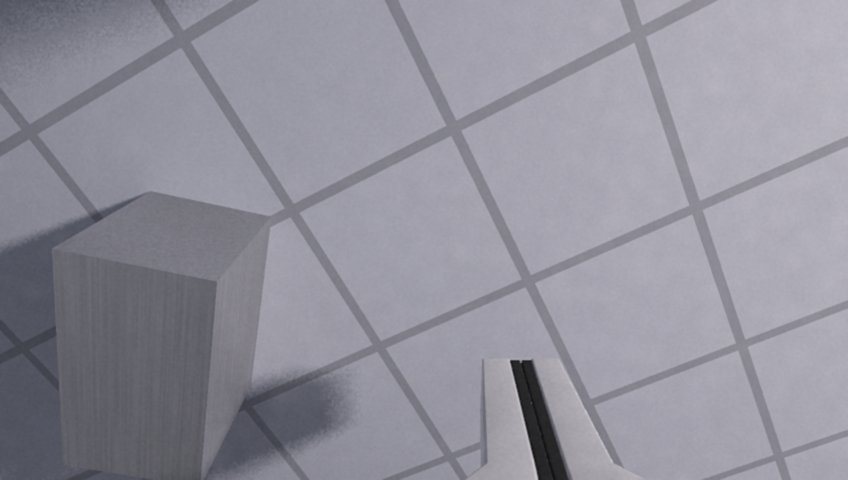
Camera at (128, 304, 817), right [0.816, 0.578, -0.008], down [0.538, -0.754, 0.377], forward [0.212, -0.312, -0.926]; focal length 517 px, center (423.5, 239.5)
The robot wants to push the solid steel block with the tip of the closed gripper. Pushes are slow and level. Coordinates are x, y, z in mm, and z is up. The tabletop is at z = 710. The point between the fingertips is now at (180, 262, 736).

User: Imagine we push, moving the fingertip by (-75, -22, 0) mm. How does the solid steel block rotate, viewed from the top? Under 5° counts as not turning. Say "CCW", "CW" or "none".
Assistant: CCW

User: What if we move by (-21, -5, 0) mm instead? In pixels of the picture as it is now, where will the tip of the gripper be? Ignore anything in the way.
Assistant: (414, 354)
